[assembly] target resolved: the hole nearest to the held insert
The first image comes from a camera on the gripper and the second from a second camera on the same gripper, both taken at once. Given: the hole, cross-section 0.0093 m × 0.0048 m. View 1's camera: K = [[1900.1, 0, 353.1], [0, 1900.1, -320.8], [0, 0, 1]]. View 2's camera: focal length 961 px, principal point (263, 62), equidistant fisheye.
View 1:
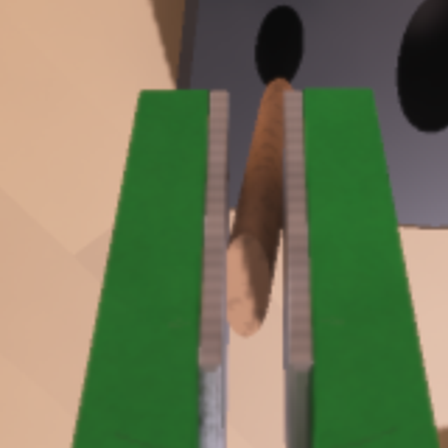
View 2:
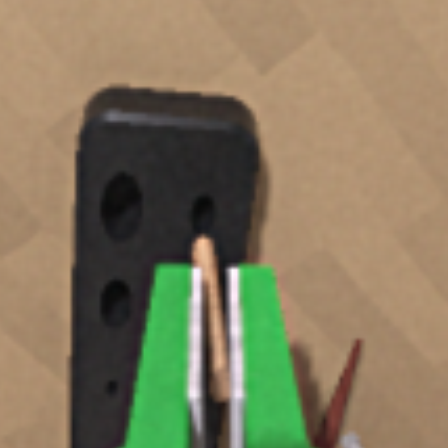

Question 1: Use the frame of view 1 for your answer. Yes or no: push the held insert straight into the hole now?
No. Swing the held insert's back end 4° right and 8° away from the camera, pivoting on its tip. Twist it 6° clockwise, as seen from its back end. Then guide it straight in.
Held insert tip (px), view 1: (279, 121)
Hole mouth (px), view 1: (279, 47)
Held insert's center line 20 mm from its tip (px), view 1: (259, 219)
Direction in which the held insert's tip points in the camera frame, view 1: [0.04, -0.17, 0.99]
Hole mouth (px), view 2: (203, 214)
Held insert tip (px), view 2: (203, 254)
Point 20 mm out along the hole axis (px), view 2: (204, 274)
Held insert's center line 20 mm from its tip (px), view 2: (214, 334)
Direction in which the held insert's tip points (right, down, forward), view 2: [-0.14, -0.51, 0.85]
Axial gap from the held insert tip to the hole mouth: 13.8 mm
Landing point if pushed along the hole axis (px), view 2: (202, 214)
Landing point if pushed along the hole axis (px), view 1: (280, 48)

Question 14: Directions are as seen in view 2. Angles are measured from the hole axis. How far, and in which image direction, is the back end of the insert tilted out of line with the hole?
4° to the right

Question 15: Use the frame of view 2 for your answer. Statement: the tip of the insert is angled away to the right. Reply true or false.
false
